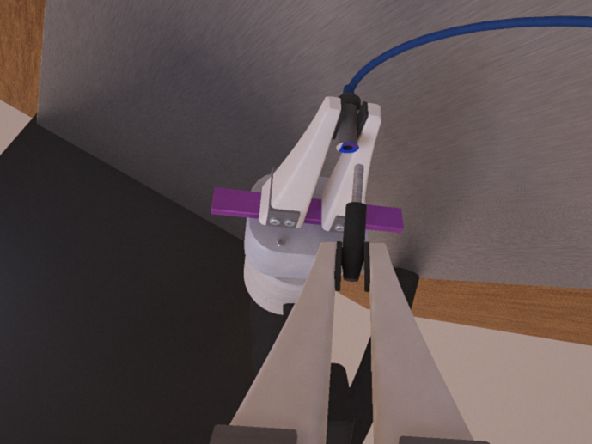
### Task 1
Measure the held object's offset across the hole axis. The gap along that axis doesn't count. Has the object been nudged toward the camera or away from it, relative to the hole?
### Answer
Away from it
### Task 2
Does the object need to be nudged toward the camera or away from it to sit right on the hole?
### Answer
Toward it
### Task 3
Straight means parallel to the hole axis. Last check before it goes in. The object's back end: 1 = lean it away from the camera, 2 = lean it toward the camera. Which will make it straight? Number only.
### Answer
1
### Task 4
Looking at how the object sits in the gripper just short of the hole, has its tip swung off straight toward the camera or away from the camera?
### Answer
Its tip has swung 2.3° away from the camera.
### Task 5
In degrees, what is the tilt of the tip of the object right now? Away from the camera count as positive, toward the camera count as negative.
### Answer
+2.3°
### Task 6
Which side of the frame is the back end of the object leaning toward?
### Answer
Left
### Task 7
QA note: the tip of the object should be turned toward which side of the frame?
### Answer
Left
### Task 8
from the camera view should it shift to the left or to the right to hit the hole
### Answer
to the left
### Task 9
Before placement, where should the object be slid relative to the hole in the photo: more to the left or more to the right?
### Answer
It should be slid more to the left.
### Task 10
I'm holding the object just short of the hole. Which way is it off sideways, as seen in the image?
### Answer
Right.
